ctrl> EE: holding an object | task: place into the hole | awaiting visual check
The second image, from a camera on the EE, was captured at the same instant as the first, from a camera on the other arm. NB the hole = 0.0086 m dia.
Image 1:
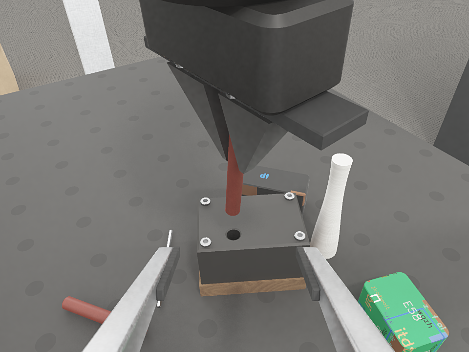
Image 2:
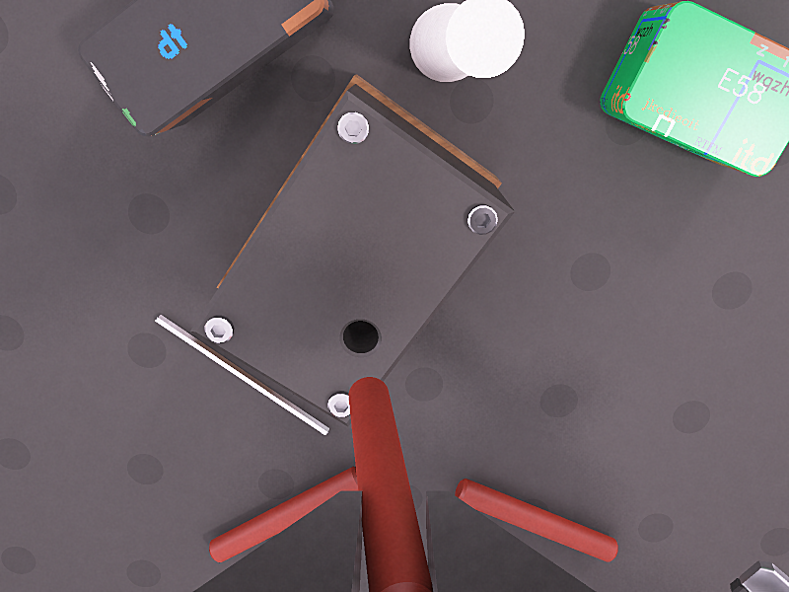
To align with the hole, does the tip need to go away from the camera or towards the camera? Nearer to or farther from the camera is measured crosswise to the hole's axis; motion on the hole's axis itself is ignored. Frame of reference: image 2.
towards
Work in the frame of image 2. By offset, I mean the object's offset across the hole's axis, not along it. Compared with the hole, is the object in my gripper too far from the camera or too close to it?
It's too far from the camera.
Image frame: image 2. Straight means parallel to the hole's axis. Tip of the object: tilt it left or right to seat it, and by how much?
Right by 6°
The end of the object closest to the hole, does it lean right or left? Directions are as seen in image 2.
It leans left.
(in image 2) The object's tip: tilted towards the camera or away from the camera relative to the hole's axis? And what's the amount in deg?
away, 1°
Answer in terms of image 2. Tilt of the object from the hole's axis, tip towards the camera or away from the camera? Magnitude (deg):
away, 1°
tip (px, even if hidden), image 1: (232, 211)
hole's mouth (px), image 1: (233, 234)
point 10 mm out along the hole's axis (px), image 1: (233, 223)
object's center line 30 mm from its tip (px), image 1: (235, 174)
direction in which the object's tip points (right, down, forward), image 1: [-0.05, 0.70, 0.71]
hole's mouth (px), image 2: (360, 338)
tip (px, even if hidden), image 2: (368, 393)
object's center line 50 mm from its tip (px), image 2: (395, 559)
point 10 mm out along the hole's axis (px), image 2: (358, 355)
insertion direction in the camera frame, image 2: [0.00, -0.34, 0.94]
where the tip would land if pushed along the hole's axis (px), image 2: (371, 346)
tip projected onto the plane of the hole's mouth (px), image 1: (233, 238)
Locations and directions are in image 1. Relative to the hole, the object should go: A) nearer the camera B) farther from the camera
B
